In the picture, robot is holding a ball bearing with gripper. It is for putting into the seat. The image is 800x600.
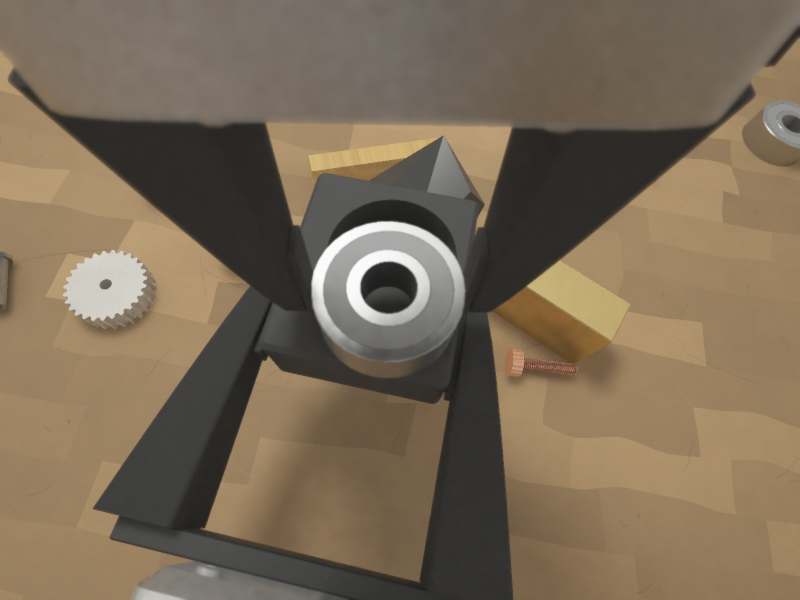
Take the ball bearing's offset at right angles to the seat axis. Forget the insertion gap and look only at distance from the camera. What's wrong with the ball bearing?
Too close to the camera.
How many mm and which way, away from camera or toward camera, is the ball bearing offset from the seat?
21.4 mm toward the camera.
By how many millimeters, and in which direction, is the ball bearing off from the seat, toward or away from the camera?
21.4 mm toward the camera
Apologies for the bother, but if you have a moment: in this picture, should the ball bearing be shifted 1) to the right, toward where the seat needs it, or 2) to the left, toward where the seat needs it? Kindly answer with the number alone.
1
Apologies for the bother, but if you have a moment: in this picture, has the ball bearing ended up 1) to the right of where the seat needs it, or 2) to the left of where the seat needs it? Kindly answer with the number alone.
2
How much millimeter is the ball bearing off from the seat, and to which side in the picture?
1.0 mm to the left
